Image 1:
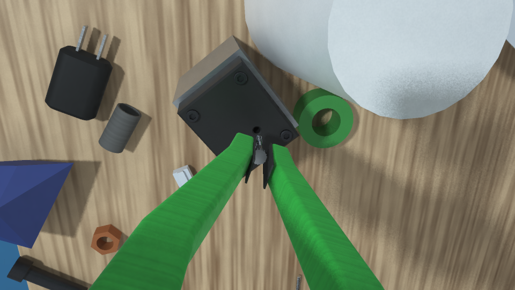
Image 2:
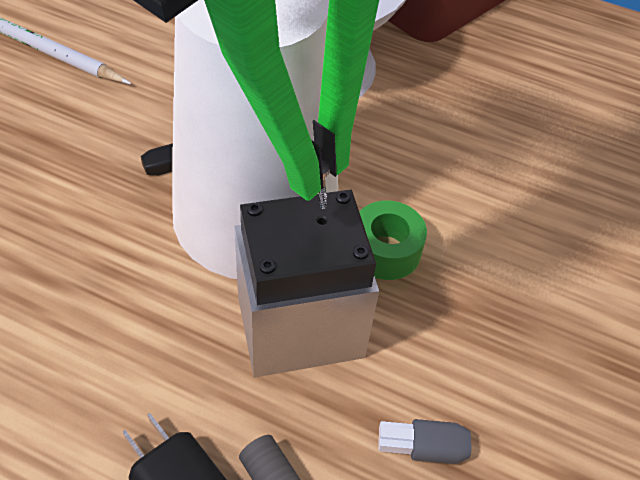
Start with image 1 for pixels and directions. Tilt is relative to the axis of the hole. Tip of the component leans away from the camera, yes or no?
Yes
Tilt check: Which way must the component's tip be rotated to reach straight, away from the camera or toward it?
The tip must be rotated 5° toward the camera.
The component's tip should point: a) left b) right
a
